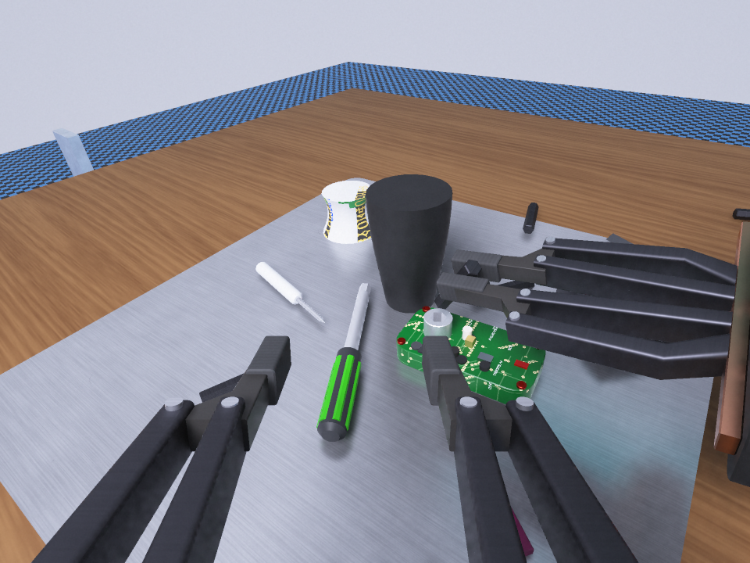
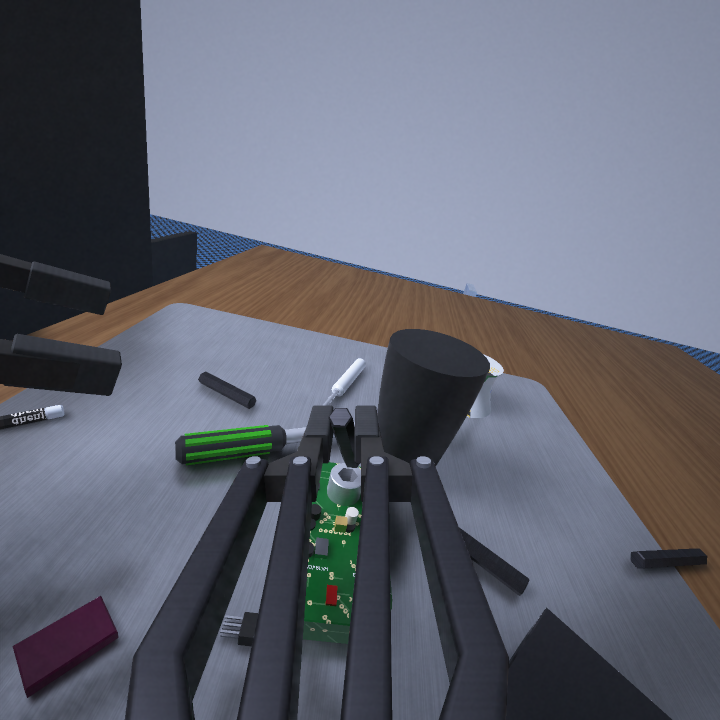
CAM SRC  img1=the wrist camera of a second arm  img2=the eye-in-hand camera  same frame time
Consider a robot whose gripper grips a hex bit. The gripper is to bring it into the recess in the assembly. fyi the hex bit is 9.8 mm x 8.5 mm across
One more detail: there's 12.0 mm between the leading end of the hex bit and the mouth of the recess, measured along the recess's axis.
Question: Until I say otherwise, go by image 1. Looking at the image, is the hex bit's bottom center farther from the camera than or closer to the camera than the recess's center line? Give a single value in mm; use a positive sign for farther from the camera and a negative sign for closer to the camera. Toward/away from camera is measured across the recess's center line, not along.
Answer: -0.5

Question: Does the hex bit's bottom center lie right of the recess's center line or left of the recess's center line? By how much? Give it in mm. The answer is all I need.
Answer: Right, 1.7 mm

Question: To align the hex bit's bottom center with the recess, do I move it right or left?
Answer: Left

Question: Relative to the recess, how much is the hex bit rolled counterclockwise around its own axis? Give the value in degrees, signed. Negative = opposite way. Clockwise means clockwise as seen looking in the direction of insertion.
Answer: -2

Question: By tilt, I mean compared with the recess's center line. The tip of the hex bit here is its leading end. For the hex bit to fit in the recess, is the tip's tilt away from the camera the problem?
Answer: Yes

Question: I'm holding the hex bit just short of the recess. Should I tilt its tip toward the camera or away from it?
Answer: Toward the camera.

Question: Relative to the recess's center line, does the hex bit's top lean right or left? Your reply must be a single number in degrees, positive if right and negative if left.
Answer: 19

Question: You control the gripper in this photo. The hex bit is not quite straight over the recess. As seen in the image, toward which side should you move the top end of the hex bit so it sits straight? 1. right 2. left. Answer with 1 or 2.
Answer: 2
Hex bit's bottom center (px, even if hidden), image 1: (441, 302)
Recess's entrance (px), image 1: (438, 317)
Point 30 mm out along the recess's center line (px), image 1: (439, 277)
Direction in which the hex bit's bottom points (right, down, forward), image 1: [-0.21, 0.42, 0.88]
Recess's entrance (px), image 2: (347, 474)
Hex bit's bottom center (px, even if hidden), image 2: (352, 459)
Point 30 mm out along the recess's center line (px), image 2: (359, 429)
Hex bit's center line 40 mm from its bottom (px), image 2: (342, 425)
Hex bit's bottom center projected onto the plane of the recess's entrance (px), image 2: (348, 477)
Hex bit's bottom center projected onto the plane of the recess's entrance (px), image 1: (440, 317)
